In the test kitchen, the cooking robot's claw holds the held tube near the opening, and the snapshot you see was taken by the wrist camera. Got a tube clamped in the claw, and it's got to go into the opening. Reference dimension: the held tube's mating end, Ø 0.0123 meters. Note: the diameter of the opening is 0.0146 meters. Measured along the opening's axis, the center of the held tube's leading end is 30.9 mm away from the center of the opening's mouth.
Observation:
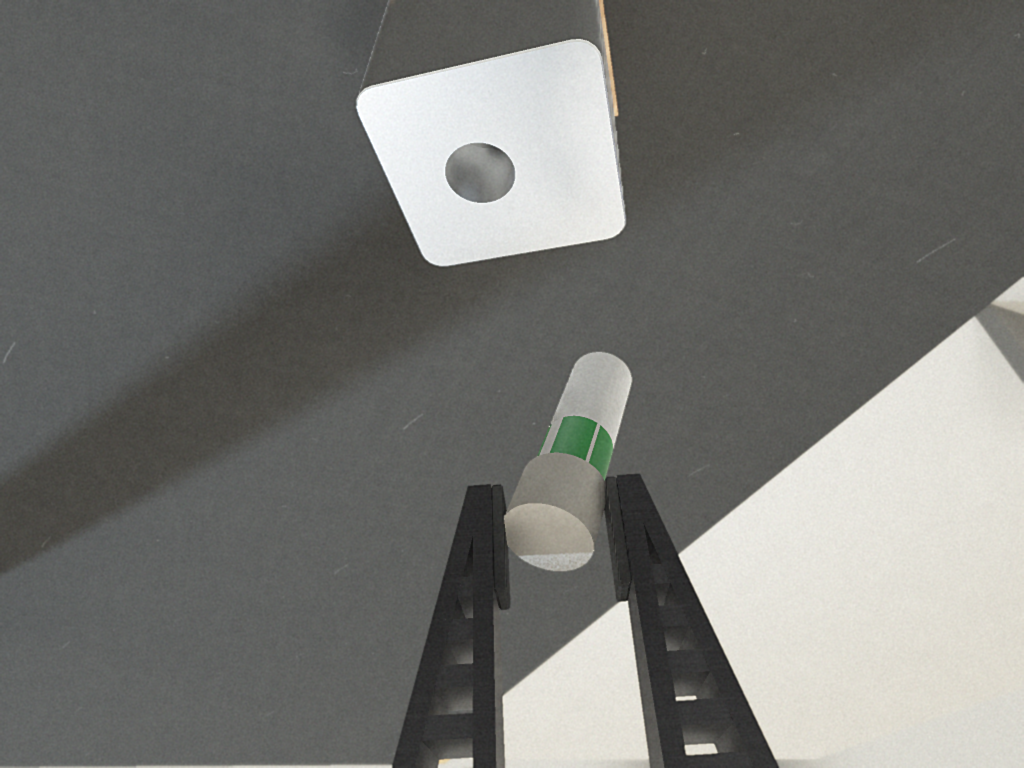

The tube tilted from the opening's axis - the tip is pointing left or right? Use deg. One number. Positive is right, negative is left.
+15
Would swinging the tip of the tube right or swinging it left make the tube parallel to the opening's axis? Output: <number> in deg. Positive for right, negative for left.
-15
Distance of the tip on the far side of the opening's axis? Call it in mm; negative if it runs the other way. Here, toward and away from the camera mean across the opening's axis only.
+27.2
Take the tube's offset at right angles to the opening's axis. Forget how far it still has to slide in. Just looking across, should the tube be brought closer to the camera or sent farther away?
closer
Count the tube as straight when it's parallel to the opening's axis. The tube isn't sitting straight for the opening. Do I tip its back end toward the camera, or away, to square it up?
Away
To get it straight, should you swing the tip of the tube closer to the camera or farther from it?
closer
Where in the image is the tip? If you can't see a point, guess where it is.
(602, 374)
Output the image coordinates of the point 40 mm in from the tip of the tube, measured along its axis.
(556, 509)
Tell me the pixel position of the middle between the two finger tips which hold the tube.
(554, 492)
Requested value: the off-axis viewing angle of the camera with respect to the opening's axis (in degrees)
35°
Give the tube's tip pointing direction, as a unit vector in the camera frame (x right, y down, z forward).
[0.29, -0.56, 0.78]
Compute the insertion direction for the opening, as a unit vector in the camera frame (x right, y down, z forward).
[0.03, -0.79, 0.61]
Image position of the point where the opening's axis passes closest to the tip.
(469, 278)
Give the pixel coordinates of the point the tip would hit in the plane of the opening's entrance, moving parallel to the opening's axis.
(596, 272)
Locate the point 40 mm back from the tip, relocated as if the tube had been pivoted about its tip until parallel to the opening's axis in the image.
(613, 556)
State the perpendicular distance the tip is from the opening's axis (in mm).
37.3 mm
